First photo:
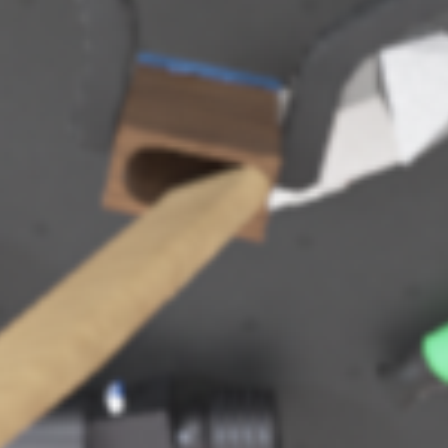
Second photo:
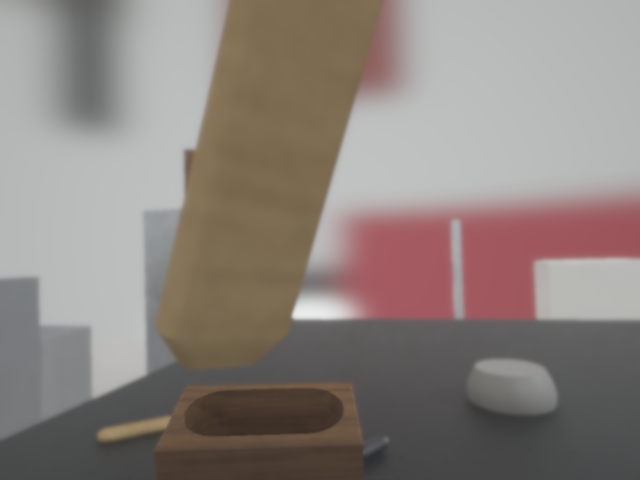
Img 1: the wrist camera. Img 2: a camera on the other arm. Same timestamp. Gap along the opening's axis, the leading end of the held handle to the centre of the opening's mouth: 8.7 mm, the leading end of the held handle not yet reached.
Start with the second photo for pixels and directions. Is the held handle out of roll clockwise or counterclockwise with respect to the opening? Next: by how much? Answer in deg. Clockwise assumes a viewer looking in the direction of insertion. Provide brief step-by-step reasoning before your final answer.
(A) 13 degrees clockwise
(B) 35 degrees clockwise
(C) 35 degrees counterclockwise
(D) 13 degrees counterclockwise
Across its leading end, its midline runs from (178, 362) to (254, 357)
Matched to the opening, that would run from (177, 349) to (259, 369)
So it's rolled about 35° counterclockwise
Answer: C
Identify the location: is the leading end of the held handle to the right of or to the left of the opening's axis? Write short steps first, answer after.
Leading end at (218, 359), opening at (264, 410)
Gap along the axis ≈ 8.7 mm
Pushed straight in, it lands at (223, 427)
Its miss has a component of 42.3 px left
Scale that way ≈ 8.41 px/mm
Offset = 42.3 / 8.41 = 5.0 mm
Answer: Left
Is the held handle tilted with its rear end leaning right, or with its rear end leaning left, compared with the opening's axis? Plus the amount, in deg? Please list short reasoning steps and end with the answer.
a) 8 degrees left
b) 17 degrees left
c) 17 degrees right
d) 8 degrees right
Leading end at (218, 359)
30 mm back along its center line: (287, 94)
If it were straight, that would be at (199, 80)
The difference has a component of 87.4 px right
At about 10.12 px/mm, that's 87.4 / 10.12 = 8.6 mm
Its rear end leans asin(8.6 / 30) = 17° that way, so its leading end points left
Answer: c
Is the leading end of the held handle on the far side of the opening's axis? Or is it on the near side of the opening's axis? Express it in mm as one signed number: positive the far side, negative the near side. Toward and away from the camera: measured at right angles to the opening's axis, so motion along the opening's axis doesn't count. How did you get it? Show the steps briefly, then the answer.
The second photo: leading end at (218, 359), opening at (264, 410)
The first photo: leading end at (224, 190), opening at (190, 184)
Let g be the gap along the axis, d the offset away from the second photo's camera, and s the offset to the right in the second photo
s ≈ -5.0 mm
In the second photo it looks 5.8 mm out along the axis: 0.83 g + 0.56 d + 0.03 s = 5.8
In the first photo it looks 0.2 mm out along the axis: 0.32 g + 0.94 d + 0.1 s = 0.2
Solving: g = 8.7 mm, d = -2.2 mm
Answer: -2.2
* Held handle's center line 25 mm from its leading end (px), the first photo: (162, 247)
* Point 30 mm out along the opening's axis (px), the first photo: (179, 259)
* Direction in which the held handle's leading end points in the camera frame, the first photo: [0.44, -0.21, 0.87]
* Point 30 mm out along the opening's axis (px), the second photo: (254, 167)
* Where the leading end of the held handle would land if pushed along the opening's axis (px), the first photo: (226, 170)
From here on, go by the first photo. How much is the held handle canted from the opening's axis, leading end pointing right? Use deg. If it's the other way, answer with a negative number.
17
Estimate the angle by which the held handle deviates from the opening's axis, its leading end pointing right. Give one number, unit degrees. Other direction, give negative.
17
